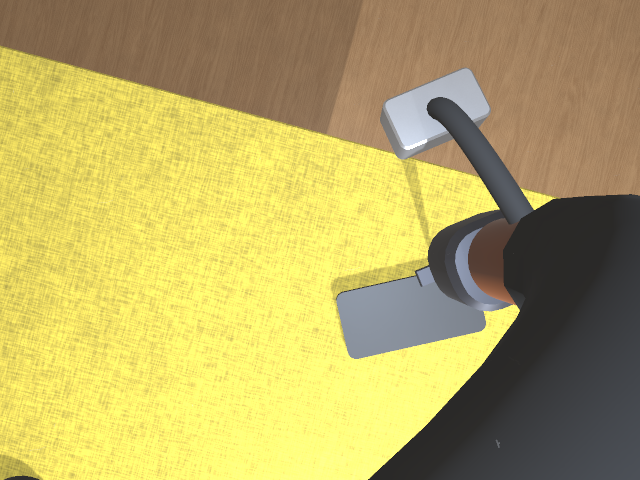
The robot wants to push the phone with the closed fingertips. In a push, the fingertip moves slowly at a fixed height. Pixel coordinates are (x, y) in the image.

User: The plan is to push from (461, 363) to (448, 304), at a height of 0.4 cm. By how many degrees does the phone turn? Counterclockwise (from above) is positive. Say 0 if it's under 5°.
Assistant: 21
